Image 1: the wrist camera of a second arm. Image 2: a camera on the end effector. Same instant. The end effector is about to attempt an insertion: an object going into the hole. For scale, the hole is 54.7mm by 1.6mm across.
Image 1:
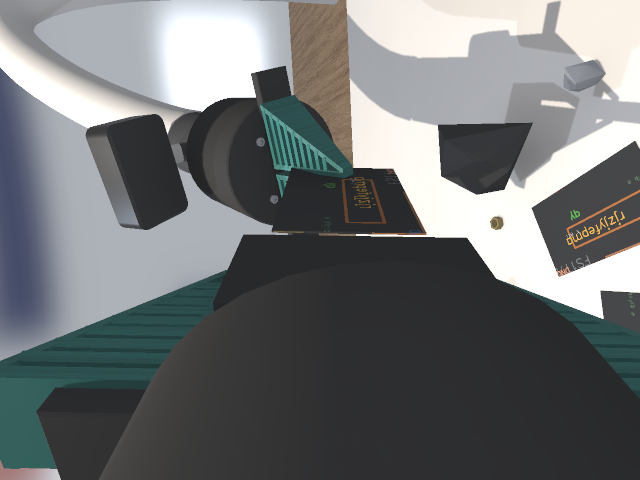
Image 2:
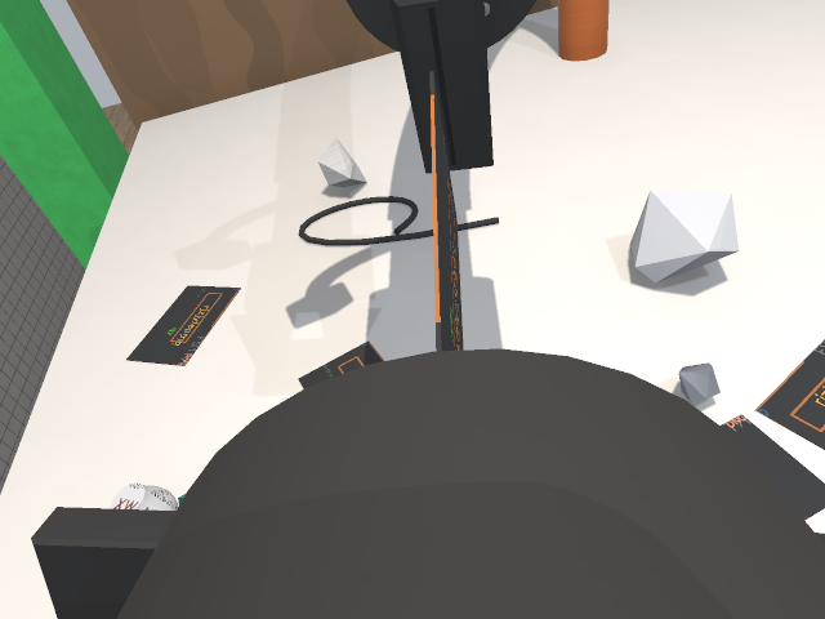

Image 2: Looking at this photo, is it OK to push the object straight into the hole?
Yes. It's lined up and straight, so guide it straight in.

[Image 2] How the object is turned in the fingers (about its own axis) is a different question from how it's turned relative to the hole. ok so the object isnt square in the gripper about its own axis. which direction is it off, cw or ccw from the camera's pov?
ccw

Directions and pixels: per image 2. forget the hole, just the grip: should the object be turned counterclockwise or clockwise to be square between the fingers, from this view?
clockwise
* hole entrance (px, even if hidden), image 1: (351, 263)
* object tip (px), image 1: (348, 232)
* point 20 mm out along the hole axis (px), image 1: (348, 236)
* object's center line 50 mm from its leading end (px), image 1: (344, 189)
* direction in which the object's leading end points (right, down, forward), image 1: [-0.02, 0.41, -0.91]
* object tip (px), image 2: (445, 156)
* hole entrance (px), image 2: (444, 98)
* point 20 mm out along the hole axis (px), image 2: (446, 148)
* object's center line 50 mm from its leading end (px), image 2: (452, 320)
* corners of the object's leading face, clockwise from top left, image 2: (430, 76), (434, 75), (456, 215), (453, 215)
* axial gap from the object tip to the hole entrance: 2.26 cm
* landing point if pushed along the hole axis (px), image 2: (443, 98)
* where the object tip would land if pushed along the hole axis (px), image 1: (351, 263)
